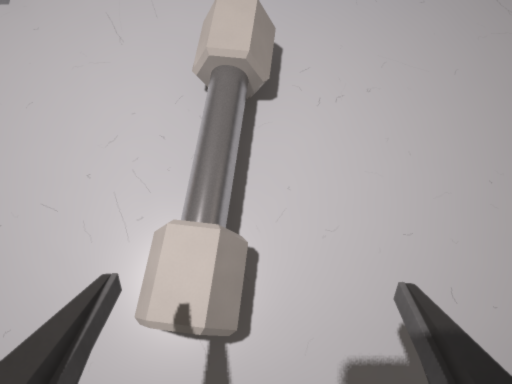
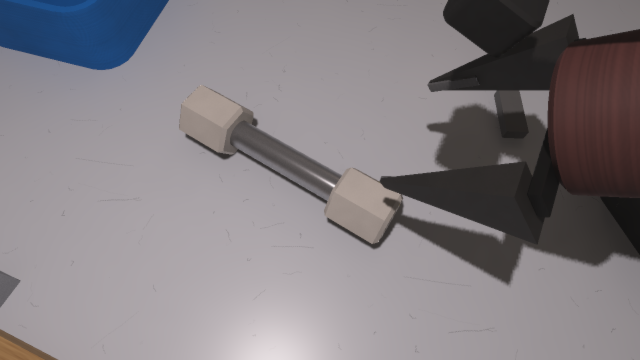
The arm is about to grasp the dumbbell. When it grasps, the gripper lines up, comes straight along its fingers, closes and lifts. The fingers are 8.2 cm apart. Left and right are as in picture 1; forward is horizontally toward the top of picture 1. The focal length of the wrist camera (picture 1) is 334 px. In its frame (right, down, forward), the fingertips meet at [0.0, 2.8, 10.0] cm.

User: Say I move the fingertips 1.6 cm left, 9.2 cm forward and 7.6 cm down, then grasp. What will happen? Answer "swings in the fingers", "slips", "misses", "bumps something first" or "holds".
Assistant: holds

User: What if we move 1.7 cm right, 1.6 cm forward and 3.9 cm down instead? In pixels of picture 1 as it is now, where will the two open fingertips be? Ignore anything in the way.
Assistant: [200, 253] and [393, 259]

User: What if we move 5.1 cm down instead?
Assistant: [164, 293] and [350, 299]

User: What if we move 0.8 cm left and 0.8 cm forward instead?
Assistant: [97, 255] and [364, 263]

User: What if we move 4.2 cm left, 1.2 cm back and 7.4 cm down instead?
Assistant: [89, 322] and [255, 327]
